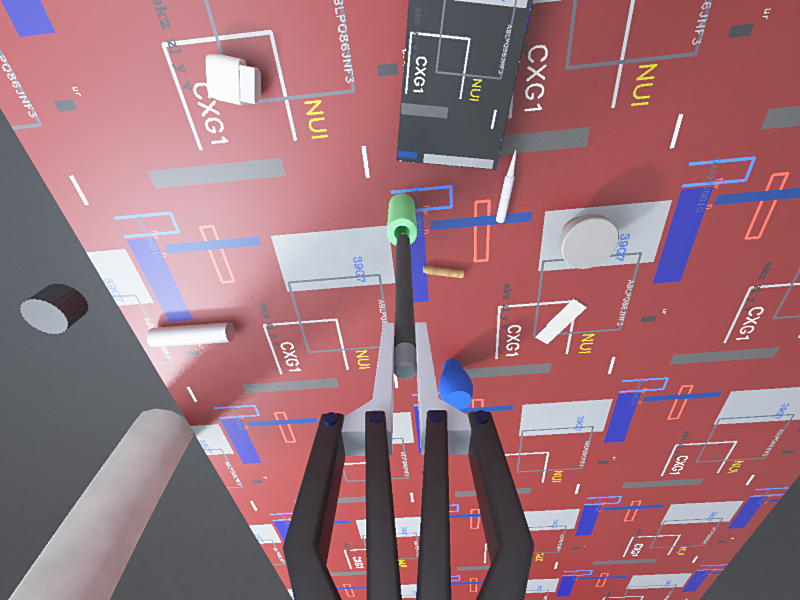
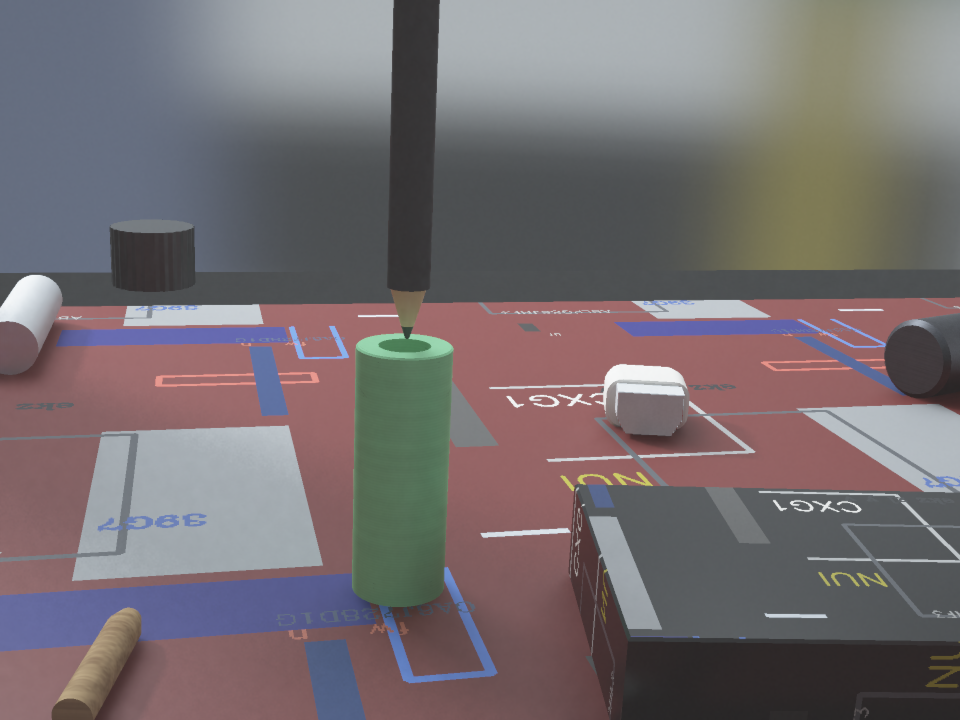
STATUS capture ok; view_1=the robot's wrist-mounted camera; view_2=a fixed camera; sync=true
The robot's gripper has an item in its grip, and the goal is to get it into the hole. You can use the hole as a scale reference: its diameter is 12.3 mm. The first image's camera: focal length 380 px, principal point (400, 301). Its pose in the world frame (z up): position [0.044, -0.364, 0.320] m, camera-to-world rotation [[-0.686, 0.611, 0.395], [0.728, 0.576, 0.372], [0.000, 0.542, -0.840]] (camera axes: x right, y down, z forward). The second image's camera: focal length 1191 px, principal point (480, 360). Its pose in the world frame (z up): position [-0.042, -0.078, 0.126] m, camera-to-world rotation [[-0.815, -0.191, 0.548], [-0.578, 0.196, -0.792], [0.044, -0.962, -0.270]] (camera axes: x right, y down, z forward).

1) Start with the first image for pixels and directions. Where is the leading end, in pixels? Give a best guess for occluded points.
(403, 233)

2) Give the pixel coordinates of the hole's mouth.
(402, 233)

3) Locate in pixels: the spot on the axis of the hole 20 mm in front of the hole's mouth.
(402, 244)

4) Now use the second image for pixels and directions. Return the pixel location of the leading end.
(407, 338)

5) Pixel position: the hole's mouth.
(404, 345)

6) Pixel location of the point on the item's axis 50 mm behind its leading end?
(413, 117)

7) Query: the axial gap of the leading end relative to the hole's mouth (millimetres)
1.9 mm

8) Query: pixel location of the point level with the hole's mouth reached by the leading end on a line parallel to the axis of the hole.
(406, 346)

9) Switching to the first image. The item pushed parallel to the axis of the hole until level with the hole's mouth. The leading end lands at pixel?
(403, 232)
